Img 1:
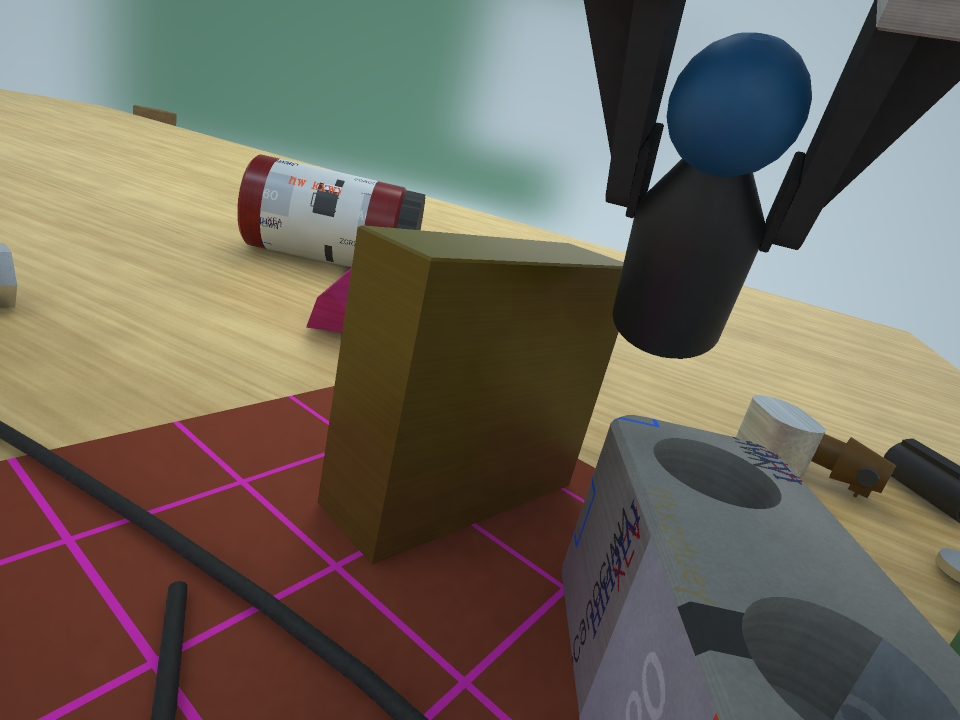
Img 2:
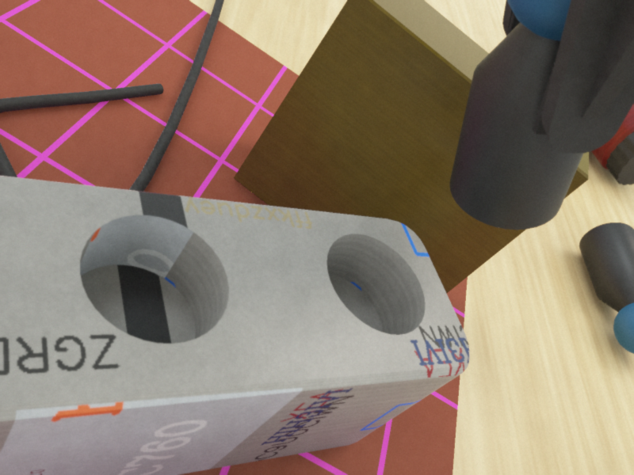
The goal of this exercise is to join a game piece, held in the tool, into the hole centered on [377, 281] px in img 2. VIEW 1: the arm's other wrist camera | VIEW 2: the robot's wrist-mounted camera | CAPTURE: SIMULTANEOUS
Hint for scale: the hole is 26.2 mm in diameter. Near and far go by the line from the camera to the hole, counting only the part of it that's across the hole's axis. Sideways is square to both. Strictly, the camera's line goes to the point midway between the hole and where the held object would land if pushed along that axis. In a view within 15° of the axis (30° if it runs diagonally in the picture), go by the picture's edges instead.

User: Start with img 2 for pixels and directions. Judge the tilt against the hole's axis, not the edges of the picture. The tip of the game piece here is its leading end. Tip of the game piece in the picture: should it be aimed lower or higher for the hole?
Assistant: higher
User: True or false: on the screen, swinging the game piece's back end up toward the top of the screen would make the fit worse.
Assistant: True
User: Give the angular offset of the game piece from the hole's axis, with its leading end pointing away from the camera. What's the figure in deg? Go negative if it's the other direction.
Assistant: 20
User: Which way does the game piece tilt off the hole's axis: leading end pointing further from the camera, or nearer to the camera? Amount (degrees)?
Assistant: Further, 20 degrees
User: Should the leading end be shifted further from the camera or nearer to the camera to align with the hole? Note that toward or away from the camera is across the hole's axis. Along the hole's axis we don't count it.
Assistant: Nearer
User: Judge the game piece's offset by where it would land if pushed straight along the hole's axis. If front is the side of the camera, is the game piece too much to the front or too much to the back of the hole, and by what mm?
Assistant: Too much to the back, 29.2 mm.
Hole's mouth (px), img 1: [715, 470]
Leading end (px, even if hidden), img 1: [665, 320]
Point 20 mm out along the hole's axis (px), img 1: [751, 384]
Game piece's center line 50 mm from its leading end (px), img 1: [733, 115]
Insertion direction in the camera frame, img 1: [-0.22, 0.91, 0.34]
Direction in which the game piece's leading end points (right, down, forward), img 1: [0.01, 0.67, 0.74]
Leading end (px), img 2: [504, 191]
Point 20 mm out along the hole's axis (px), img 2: [434, 228]
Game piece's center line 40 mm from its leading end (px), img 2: [555, 32]
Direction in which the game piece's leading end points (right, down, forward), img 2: [0.00, 0.67, 0.74]
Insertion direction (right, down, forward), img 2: [-0.50, 0.58, 0.64]
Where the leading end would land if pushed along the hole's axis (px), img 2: [442, 246]
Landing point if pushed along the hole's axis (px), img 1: [636, 404]
